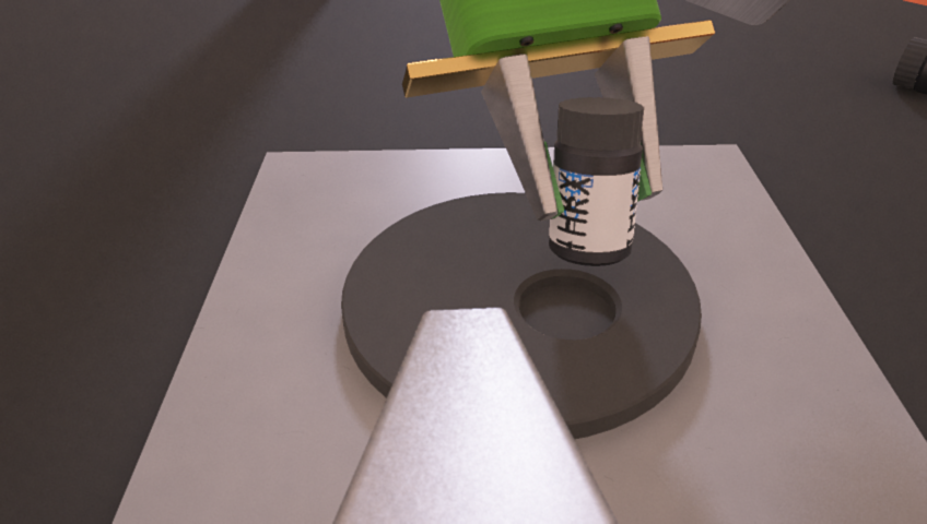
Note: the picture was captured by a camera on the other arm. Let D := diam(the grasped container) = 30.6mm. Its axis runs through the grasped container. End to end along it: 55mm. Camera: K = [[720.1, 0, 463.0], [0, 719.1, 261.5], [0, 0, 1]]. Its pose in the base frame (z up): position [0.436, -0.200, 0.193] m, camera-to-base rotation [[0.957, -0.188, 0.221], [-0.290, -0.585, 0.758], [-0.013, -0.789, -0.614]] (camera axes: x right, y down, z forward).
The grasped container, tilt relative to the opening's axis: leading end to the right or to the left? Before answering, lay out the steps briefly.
Leading end at (589, 251)
50 mm back along its center line: (600, 119)
If it were straight, that would be at (603, 131)
The difference has a component of 4.8 px to the left
At about 2.99 px/mm, that's 4.8 / 2.99 = 1.6 mm
Its rear end leans asin(1.6 / 50) = 2° that way, so its leading end points to the right
Answer: Right
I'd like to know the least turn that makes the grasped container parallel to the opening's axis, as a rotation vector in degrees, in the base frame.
[13, -5, 0]
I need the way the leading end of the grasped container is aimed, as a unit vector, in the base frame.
[-0.08, -0.23, -0.97]
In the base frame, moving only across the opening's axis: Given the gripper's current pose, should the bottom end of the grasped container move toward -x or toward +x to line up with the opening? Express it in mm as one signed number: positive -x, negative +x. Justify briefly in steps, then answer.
Move to the right ≈ -6.1 mm, along [0.88, -0.47, 0.00]
Move away from the viewer ≈ -13.0 mm, along [0.47, 0.88, 0.00]
x: -6.1 × 0.88 + -13.0 × 0.47 = -11.5 mm
Answer: 11.5
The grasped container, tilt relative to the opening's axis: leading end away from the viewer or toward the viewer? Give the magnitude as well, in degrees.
Toward, 14°
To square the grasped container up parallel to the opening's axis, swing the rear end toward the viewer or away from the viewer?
Toward
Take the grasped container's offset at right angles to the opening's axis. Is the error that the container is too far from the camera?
Yes
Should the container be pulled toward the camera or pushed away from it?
pulled
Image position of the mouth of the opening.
(567, 302)
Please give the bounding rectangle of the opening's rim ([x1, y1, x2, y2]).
[519, 272, 616, 335]
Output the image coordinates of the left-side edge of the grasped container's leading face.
(554, 249)
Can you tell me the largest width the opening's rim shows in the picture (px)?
98 px
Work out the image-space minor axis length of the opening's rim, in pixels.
63 px
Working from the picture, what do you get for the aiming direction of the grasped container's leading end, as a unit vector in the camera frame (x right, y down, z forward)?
[0.00, 0.91, 0.40]
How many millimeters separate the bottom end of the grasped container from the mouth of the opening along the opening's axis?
14.9 mm
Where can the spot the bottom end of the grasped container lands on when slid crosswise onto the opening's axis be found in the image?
(570, 271)
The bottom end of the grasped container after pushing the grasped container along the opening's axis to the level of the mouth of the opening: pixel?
(585, 282)
